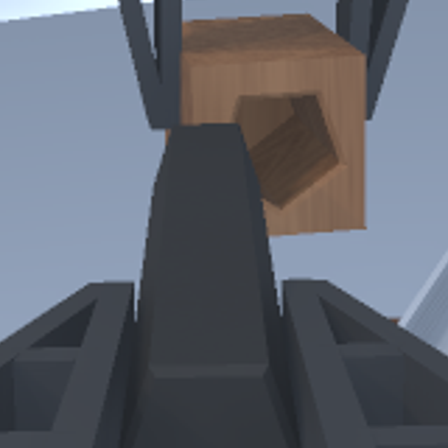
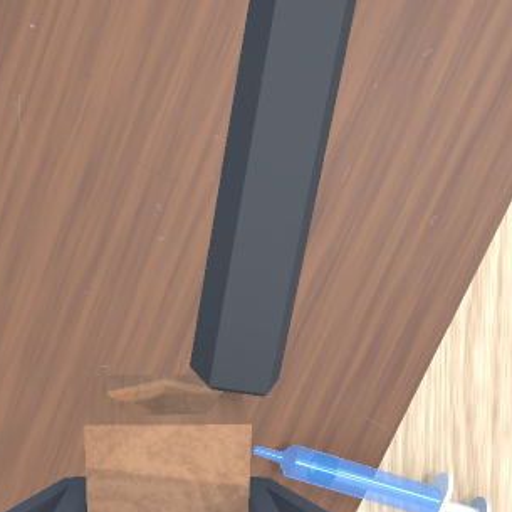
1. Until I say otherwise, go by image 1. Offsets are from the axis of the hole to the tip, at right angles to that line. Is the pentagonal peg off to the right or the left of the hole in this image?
The left
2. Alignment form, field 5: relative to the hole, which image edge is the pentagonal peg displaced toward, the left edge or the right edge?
Left edge
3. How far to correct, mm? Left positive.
-9 mm
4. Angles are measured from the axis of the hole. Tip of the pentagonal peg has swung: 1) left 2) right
2
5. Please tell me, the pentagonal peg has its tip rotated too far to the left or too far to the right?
Too far to the right.
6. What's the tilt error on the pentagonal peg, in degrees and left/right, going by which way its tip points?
8° right
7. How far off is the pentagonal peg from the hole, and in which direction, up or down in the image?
1 mm down
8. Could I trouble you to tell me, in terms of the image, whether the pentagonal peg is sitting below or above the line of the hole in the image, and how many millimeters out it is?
Below, 1 mm
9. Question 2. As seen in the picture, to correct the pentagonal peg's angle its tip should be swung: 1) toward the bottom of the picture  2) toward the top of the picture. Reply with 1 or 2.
2
